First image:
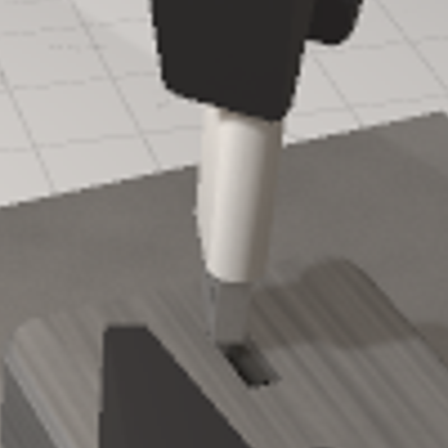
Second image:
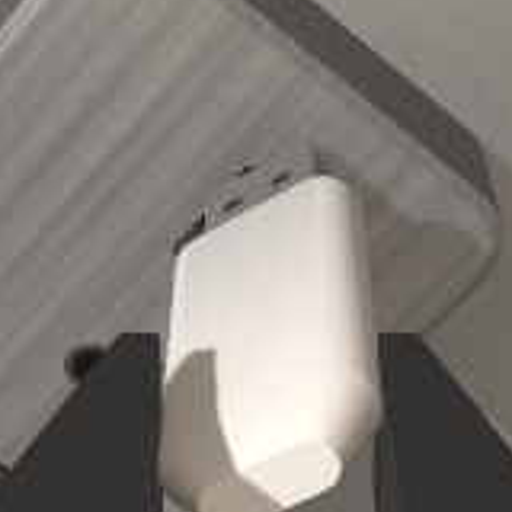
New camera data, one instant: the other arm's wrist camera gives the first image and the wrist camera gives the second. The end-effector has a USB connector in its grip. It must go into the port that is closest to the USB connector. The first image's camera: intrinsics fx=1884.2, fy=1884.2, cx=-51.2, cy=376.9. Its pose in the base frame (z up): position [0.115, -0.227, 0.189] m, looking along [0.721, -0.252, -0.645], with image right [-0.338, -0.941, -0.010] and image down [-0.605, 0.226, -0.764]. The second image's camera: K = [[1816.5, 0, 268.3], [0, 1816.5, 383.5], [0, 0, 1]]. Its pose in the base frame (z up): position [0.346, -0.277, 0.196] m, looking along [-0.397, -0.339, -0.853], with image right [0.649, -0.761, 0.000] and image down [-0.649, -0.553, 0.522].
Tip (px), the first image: [222, 315]
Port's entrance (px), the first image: [244, 356]
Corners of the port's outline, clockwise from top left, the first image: [206, 332], [239, 324], [282, 380], [248, 389]
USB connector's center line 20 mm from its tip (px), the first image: [235, 190]
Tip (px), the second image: [269, 184]
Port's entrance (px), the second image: [227, 222]
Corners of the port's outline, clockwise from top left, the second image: [248, 164], [286, 193], [206, 278], [169, 250]
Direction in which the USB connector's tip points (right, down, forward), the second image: [0.00, -0.52, 0.85]
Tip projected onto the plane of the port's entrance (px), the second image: [269, 176]
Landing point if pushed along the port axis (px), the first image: [221, 326]

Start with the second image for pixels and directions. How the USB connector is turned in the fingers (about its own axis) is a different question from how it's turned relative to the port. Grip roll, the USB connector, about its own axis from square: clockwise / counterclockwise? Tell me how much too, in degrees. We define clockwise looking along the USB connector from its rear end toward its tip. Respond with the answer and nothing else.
Counterclockwise, 31°

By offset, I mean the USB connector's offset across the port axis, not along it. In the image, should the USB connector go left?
Yes

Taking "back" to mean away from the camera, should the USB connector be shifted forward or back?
back

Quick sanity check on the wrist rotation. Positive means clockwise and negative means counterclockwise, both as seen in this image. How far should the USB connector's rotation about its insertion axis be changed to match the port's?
-19°

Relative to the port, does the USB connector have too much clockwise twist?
Yes.
